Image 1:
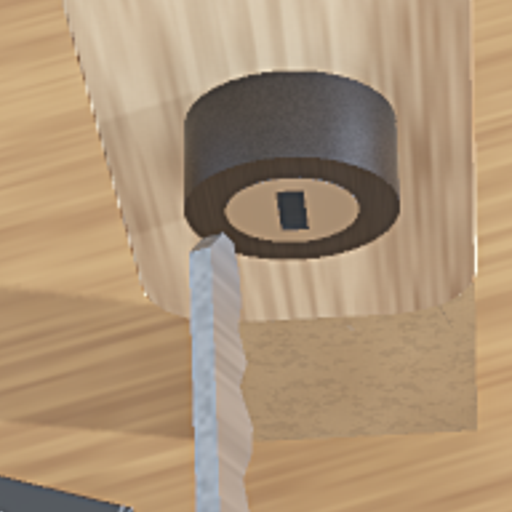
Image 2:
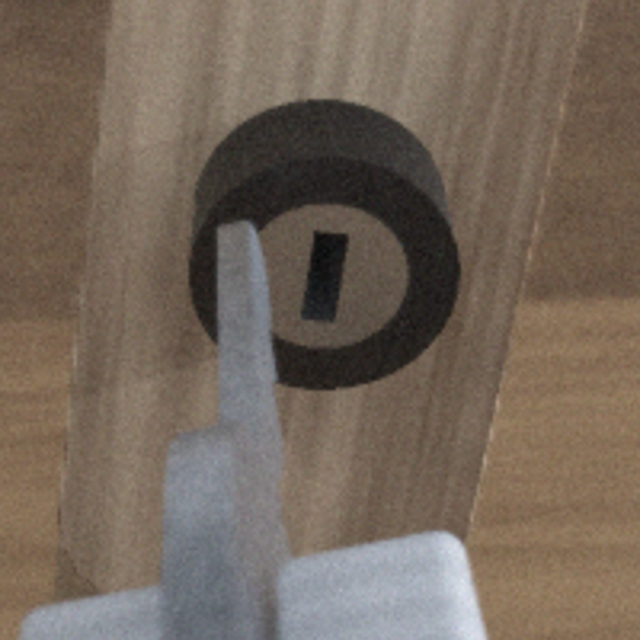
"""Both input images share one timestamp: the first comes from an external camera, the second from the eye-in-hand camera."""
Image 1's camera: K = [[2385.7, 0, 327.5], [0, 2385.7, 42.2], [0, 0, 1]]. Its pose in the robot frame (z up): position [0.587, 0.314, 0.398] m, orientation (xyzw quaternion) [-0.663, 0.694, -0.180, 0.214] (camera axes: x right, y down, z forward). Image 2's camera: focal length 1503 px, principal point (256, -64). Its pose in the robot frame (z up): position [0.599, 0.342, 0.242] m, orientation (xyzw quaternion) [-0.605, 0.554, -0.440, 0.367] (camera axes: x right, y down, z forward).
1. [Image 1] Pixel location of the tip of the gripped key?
(217, 241)
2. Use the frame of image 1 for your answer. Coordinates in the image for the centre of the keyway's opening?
(292, 210)
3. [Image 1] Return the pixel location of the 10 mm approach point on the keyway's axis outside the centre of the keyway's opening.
(294, 293)
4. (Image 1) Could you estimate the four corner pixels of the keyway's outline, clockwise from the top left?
(275, 191), (303, 189), (308, 229), (281, 230)
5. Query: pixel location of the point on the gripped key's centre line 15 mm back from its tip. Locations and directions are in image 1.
(221, 371)
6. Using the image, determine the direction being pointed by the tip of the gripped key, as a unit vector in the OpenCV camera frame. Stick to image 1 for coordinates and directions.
[-0.06, -0.84, 0.55]
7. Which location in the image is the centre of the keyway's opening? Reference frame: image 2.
(324, 277)
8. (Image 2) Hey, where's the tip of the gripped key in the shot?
(245, 248)
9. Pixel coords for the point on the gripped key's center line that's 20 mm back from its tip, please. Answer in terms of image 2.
(251, 405)
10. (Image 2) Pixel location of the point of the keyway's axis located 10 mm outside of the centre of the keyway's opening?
(329, 347)
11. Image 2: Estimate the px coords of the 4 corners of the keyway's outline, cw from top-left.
(314, 230), (349, 234), (334, 322), (300, 318)
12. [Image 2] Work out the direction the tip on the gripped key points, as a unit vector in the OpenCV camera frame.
[-0.03, -0.34, 0.94]
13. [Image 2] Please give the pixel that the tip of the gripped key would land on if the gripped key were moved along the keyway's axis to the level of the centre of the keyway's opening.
(245, 207)
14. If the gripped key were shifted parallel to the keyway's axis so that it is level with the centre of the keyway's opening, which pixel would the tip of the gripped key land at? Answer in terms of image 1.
(217, 187)
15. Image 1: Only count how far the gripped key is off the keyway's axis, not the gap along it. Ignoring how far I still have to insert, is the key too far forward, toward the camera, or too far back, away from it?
It's too far forward.
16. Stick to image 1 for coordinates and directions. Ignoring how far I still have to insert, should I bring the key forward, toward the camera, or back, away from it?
I should bring it back.
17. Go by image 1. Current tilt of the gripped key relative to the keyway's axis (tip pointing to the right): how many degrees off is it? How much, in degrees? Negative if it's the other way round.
-2
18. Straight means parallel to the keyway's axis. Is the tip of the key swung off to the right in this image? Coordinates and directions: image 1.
No.
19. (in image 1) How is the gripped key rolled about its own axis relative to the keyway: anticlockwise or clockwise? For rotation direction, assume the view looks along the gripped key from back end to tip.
anticlockwise
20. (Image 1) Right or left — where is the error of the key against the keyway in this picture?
Left
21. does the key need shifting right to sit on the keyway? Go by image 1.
yes
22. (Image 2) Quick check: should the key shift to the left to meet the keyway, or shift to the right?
It should shift to the right.
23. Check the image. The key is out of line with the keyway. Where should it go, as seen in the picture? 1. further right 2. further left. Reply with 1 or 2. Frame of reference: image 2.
1
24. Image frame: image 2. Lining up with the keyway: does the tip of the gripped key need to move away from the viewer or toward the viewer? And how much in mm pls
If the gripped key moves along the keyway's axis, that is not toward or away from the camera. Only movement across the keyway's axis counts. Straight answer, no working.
away, 7.1 mm
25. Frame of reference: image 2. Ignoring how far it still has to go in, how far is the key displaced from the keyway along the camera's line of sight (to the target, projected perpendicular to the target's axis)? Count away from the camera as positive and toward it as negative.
-7.1 mm
